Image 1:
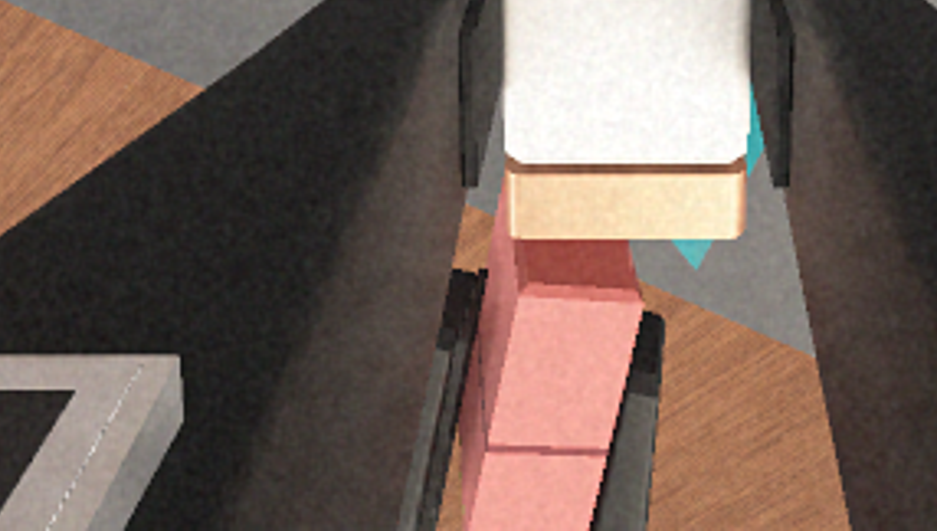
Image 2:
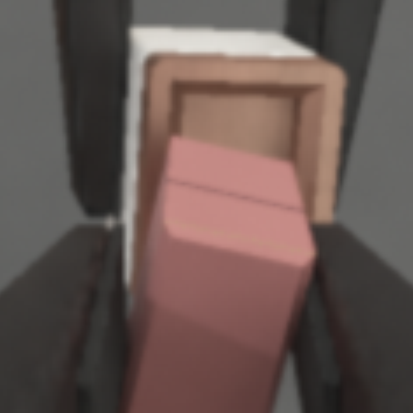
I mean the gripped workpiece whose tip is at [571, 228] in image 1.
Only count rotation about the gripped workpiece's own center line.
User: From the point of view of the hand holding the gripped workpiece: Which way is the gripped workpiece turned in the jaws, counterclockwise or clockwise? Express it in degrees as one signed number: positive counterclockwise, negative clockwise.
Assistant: -14
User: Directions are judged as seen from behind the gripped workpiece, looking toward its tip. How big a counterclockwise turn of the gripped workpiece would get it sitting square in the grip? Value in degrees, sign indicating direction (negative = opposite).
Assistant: 14
